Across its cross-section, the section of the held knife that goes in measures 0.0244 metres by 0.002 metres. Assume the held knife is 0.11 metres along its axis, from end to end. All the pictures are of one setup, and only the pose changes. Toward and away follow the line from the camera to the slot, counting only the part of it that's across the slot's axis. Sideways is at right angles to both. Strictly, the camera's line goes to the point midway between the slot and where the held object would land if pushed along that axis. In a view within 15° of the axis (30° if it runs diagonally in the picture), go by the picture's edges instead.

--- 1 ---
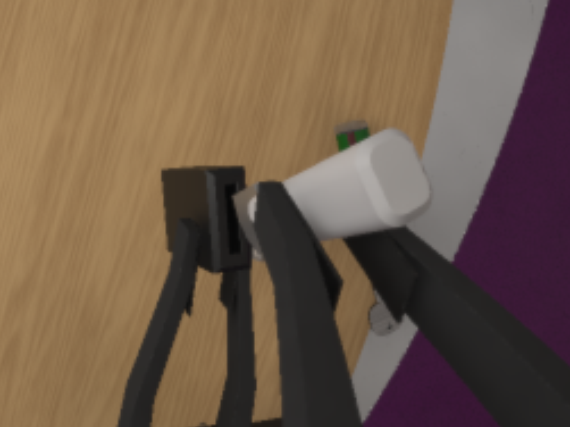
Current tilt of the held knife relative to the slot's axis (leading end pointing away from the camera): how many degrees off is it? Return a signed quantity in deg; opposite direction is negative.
10
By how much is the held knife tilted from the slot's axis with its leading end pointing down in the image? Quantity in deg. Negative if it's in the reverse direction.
9
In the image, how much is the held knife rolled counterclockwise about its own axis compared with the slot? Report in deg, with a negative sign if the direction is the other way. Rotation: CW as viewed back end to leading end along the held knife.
18
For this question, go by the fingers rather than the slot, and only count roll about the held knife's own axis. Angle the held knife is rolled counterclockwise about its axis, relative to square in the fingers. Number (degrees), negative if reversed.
22

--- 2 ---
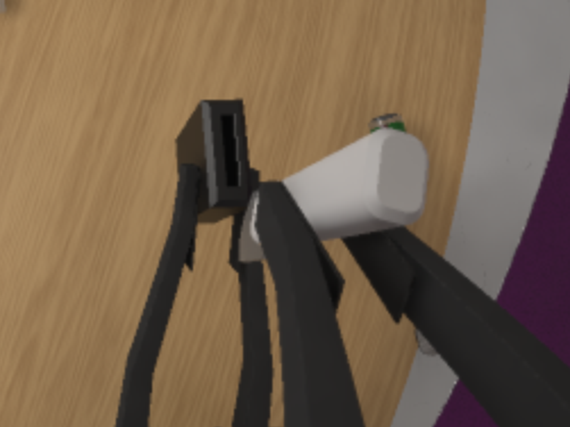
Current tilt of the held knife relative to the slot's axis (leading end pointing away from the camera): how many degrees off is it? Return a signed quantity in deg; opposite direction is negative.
0
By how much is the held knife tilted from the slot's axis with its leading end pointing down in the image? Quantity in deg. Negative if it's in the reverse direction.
0
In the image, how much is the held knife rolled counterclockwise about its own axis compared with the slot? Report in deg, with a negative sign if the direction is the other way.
-15
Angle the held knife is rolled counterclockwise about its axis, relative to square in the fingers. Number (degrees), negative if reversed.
-15

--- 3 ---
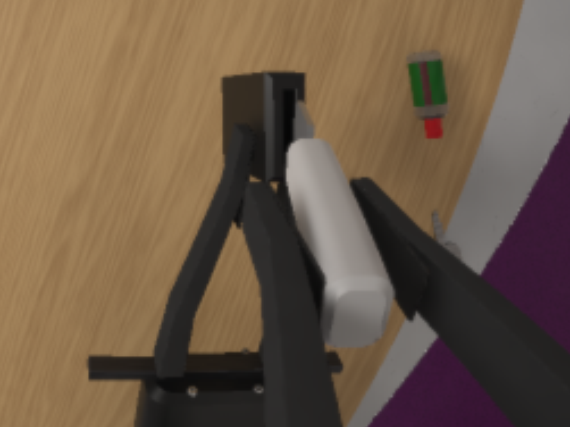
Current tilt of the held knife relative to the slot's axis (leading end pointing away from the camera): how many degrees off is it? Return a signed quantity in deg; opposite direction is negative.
11
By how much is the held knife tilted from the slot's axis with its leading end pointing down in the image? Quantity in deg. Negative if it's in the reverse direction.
-18
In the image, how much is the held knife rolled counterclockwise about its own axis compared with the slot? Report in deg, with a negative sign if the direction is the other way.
1
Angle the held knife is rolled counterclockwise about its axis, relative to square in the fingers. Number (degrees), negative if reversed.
3
